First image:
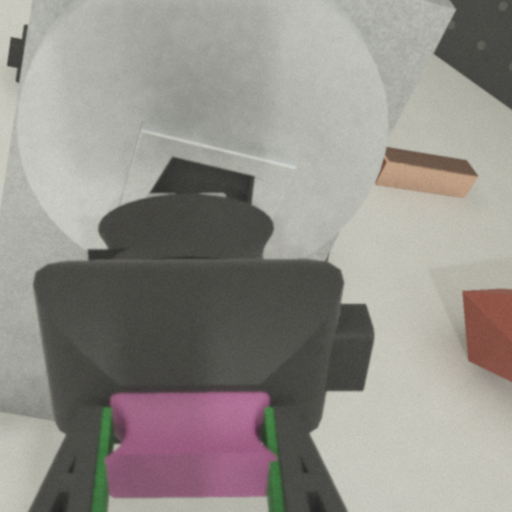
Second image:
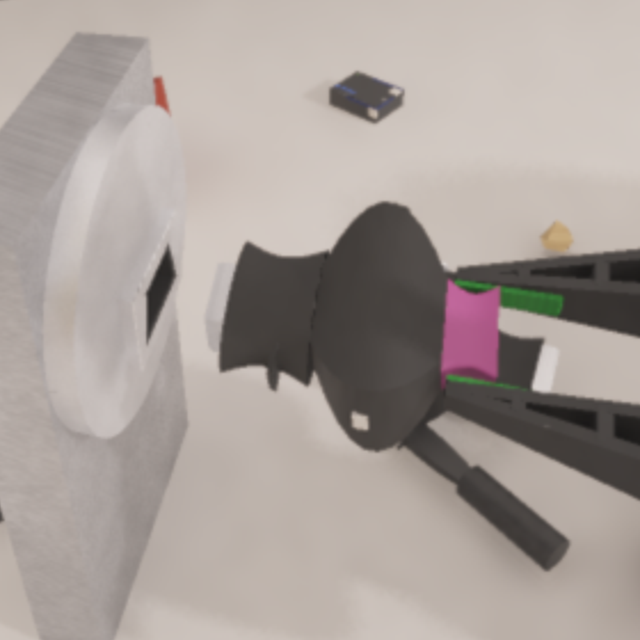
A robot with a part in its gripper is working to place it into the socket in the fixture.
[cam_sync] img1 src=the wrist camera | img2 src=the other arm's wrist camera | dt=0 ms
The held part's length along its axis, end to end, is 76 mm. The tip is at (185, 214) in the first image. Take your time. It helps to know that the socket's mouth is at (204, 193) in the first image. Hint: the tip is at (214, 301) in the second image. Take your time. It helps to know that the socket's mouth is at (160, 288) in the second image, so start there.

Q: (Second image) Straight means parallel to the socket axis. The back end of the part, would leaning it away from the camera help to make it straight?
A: Yes
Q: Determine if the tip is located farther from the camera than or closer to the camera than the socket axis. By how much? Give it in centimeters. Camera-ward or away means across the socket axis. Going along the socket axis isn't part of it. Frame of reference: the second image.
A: 0.88 cm closer
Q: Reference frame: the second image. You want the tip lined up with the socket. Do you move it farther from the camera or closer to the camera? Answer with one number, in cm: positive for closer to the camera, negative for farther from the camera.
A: -0.88
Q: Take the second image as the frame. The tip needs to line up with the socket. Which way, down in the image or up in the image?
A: up
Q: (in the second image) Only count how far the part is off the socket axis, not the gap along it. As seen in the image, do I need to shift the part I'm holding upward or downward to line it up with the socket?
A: upward
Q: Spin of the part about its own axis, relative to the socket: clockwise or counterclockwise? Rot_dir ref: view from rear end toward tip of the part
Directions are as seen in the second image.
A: counterclockwise
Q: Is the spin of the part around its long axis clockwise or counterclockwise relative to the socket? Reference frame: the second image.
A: counterclockwise
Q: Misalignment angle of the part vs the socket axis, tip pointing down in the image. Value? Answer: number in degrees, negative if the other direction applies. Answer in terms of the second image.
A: 2
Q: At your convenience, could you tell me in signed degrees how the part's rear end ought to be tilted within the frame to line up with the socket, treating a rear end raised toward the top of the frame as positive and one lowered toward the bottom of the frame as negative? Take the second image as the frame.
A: -2°
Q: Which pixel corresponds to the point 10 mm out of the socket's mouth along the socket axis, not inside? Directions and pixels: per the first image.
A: (205, 215)
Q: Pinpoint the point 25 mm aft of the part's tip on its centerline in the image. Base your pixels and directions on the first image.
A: (187, 279)
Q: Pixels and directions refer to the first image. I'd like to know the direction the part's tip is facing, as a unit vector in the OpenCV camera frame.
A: [-0.01, -0.60, 0.80]
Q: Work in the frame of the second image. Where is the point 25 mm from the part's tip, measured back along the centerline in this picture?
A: (300, 313)
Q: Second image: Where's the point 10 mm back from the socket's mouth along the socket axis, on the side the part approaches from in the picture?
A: (191, 293)
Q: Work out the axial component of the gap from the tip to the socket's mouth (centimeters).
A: 1.94
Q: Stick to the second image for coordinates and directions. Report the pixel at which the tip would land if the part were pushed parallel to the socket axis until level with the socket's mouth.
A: (151, 290)
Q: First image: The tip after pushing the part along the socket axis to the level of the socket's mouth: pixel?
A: (186, 170)
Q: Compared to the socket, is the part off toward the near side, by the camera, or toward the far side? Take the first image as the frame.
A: Toward the near side, 7.3 mm.
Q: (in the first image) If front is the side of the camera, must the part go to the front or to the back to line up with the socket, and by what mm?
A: To the back, 7.3 mm.
